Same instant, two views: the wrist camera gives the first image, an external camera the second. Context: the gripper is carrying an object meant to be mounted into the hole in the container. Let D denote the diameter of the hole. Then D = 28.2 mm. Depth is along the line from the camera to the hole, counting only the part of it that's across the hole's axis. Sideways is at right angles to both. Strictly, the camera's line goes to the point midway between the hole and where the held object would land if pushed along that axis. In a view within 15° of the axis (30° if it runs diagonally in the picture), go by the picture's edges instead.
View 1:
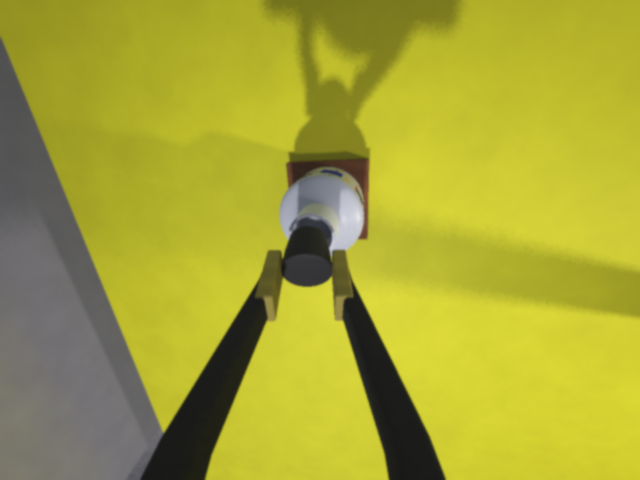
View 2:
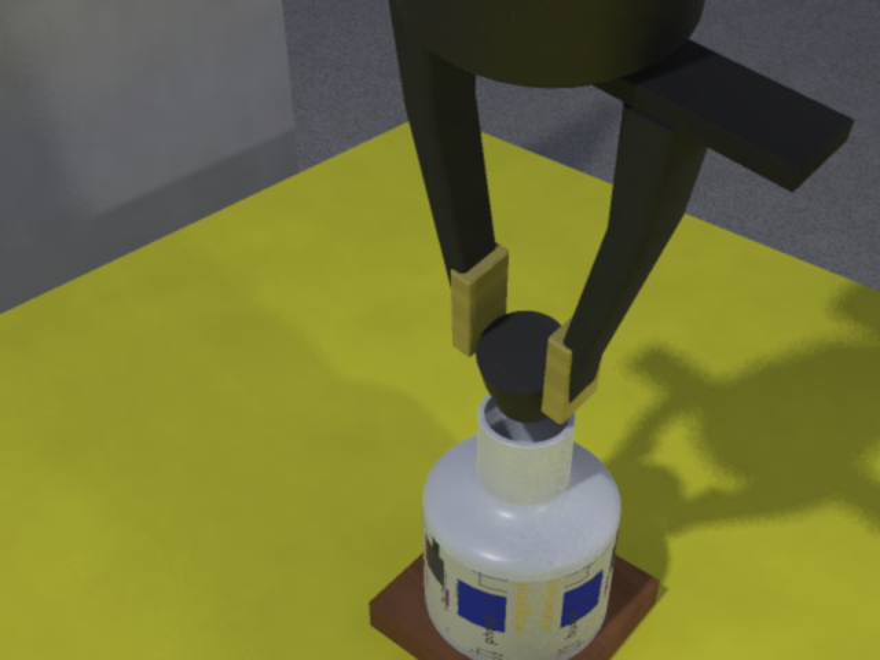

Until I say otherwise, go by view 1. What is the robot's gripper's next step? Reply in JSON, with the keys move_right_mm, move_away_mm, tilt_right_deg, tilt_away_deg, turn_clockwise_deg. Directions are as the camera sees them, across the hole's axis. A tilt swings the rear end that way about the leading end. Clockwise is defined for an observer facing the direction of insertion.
{"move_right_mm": 1.2, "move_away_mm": 1.0, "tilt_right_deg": -17, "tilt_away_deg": -16, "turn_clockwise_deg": 0}
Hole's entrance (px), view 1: [311, 236]
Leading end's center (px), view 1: [308, 240]
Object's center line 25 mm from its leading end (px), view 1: [306, 270]
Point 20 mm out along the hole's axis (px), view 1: [305, 249]
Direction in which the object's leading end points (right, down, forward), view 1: [-0.01, -0.70, 0.72]
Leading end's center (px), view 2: [529, 390]
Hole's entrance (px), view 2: [526, 413]
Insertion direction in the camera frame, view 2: [0.00, 0.80, 0.60]
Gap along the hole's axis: 8.8 mm
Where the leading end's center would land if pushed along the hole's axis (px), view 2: [527, 410]
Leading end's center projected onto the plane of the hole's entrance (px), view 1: [310, 234]
